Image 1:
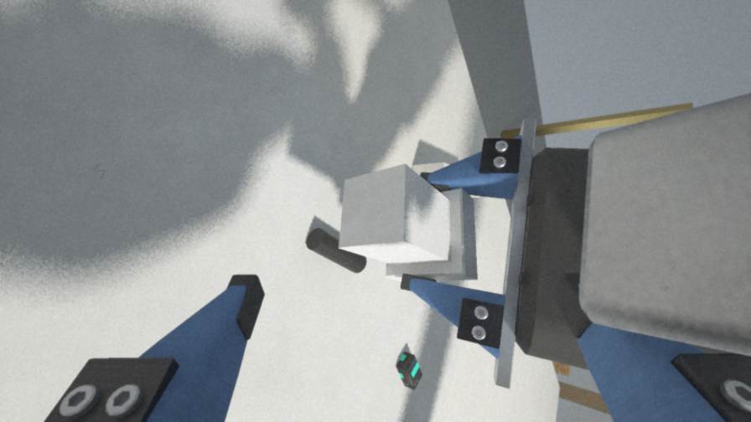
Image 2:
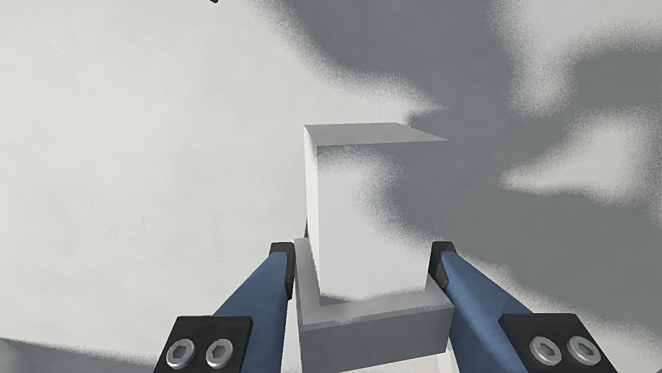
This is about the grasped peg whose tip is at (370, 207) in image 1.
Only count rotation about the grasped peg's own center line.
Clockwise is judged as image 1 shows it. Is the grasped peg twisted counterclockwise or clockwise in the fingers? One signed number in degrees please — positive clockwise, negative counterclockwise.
-10
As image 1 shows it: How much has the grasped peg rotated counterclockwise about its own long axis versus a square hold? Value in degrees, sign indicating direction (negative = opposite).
10
